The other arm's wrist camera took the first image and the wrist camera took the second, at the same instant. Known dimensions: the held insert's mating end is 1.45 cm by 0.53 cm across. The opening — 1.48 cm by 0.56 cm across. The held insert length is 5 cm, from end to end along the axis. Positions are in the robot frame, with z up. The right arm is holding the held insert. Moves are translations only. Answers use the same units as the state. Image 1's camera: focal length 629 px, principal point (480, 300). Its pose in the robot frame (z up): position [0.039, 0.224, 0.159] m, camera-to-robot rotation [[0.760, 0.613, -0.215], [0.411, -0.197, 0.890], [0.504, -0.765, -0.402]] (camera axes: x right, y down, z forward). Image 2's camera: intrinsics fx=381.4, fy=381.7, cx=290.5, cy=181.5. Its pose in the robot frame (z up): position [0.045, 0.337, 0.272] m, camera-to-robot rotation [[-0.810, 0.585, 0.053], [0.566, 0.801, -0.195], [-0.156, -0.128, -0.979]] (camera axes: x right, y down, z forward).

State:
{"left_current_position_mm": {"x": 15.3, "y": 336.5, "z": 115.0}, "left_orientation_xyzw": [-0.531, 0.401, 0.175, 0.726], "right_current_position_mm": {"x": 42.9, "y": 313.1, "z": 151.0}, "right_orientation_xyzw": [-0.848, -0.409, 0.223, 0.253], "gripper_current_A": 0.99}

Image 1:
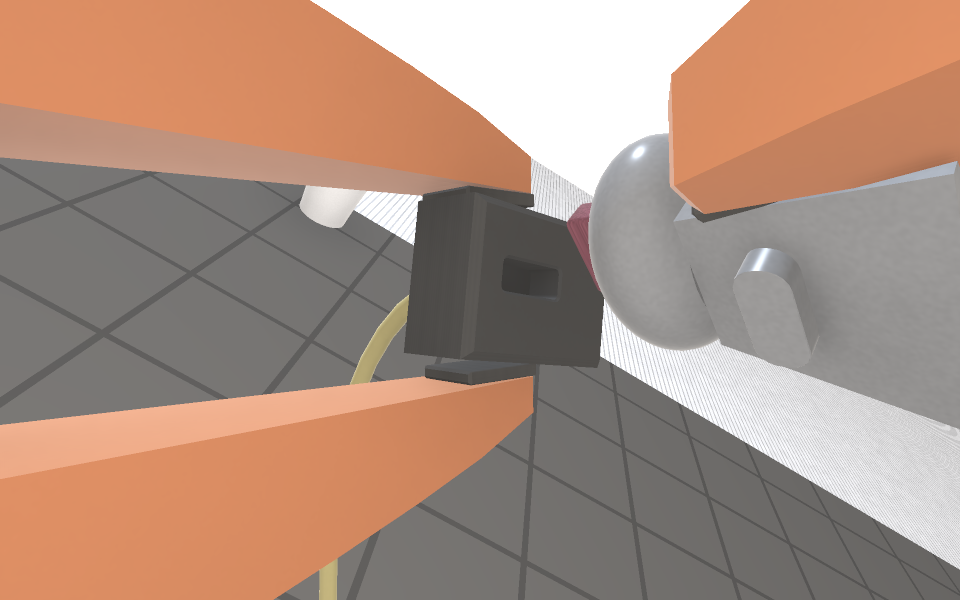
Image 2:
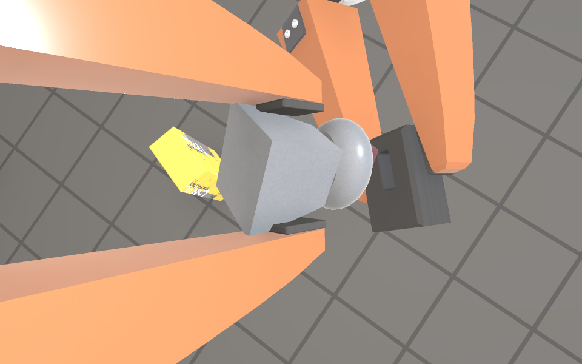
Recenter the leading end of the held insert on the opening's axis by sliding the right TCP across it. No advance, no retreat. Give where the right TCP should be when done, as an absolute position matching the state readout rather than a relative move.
{"x": 46.1, "y": 313.3, "z": 147.6}
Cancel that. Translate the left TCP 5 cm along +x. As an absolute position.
{"x": 65.3, "y": 336.5, "z": 115.0}
